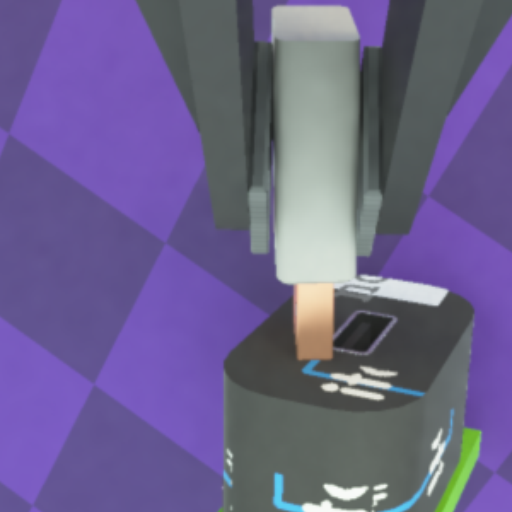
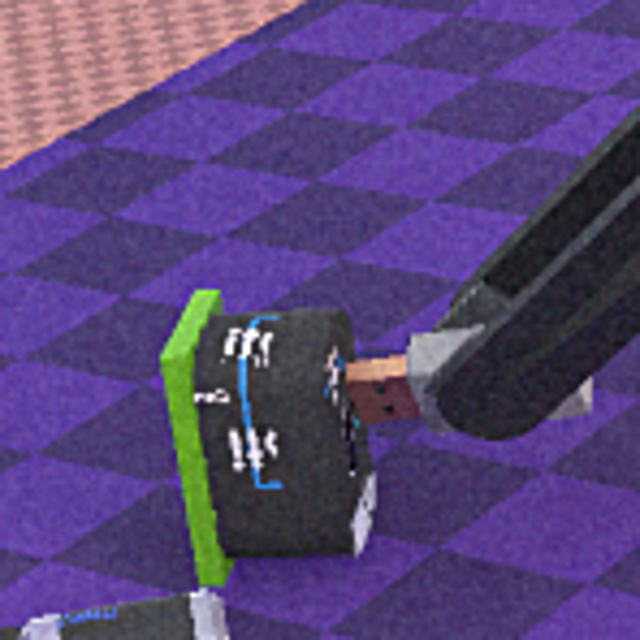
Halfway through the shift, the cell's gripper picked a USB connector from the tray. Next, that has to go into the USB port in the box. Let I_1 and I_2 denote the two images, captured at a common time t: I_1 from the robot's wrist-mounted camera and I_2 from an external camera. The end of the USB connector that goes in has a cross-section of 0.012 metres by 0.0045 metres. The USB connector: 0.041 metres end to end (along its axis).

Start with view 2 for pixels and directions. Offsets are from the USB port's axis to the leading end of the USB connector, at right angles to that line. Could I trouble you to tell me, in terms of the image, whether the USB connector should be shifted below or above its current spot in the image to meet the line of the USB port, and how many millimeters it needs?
Below, 7 mm
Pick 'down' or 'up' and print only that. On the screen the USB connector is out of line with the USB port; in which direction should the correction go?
down
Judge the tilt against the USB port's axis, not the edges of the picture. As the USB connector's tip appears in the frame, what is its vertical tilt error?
Tip tilted down
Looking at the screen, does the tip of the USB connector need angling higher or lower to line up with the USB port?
Higher
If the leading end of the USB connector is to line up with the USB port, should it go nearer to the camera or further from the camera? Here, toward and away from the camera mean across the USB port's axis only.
nearer
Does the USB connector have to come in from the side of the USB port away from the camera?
Yes
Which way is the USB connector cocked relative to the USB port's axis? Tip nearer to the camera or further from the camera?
further
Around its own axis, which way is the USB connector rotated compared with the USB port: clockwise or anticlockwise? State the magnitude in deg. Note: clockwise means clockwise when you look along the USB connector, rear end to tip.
24.3° anticlockwise
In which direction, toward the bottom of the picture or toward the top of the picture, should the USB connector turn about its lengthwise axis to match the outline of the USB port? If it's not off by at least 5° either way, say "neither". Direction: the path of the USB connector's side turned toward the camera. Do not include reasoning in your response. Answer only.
up
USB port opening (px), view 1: [362, 331]
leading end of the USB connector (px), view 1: [312, 337]
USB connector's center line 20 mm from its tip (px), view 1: [313, 193]
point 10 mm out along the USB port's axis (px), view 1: [366, 261]
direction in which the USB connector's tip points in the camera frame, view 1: [-0.03, 0.90, 0.44]
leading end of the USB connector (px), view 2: [354, 394]
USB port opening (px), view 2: [349, 437]
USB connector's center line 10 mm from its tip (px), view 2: [409, 387]
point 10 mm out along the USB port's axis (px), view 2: [405, 434]
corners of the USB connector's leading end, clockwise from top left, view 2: [345, 362], [364, 405], [362, 425], [343, 382]
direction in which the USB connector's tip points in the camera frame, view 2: [-0.96, 0.11, 0.25]
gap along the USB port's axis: 0.001 m
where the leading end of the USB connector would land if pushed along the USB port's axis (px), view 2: [350, 394]
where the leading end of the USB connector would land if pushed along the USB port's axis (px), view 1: [312, 342]
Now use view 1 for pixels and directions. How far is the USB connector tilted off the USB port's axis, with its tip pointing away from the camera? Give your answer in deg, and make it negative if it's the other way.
+5.3
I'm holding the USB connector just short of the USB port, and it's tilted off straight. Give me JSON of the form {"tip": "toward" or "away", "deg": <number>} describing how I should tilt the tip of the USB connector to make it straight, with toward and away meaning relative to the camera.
{"tip": "toward", "deg": 5.3}
